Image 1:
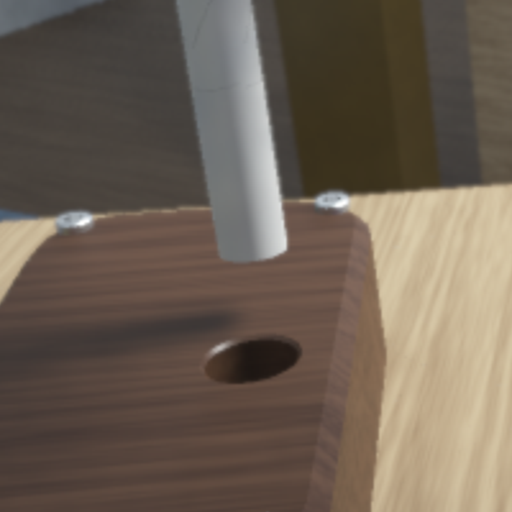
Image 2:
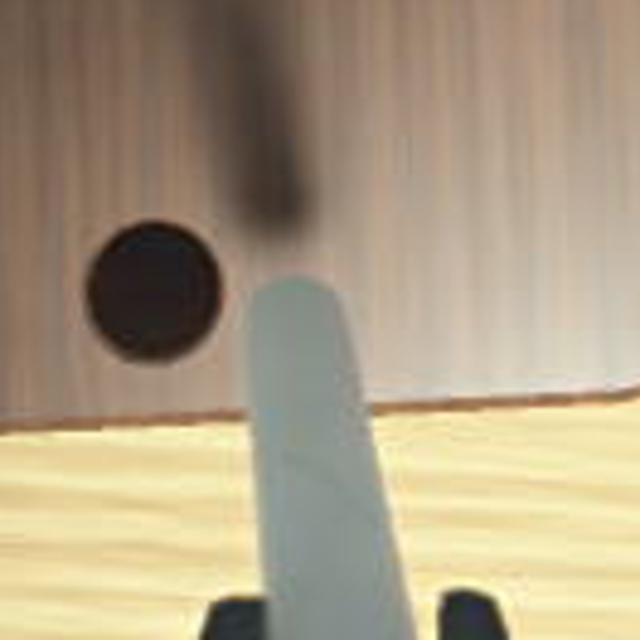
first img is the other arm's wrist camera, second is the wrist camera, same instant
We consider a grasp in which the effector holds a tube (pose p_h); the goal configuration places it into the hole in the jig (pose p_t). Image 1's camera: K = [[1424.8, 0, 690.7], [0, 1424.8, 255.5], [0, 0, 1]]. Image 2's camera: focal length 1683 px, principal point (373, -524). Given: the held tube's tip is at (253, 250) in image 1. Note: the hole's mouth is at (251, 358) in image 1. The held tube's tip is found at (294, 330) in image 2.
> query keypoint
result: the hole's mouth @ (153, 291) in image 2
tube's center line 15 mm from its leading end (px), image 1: (234, 130)
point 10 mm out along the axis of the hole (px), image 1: (237, 281)
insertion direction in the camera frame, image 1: [0.02, 0.90, 0.44]
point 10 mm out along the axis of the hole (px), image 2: (137, 346)
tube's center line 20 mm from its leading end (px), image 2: (314, 462)
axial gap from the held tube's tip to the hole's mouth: 8.5 mm
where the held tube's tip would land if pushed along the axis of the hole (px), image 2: (297, 284)
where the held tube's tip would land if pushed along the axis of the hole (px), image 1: (264, 312)

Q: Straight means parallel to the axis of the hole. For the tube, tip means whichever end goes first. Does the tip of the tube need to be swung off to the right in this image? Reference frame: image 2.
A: Yes.

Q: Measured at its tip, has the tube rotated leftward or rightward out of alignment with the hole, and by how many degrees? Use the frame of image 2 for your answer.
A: Leftward, 5°

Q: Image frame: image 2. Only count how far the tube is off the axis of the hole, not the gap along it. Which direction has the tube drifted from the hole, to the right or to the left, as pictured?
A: It has drifted to the right.

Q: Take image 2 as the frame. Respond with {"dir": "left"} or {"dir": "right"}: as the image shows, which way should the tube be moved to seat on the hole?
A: {"dir": "left"}

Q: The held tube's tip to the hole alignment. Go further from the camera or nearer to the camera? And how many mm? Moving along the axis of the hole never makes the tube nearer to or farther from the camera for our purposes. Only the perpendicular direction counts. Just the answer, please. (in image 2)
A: 2.4 mm further

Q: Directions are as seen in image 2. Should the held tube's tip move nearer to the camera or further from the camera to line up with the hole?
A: further

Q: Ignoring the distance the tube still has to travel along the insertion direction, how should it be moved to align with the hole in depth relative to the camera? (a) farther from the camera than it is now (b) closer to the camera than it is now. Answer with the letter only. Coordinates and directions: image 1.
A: b
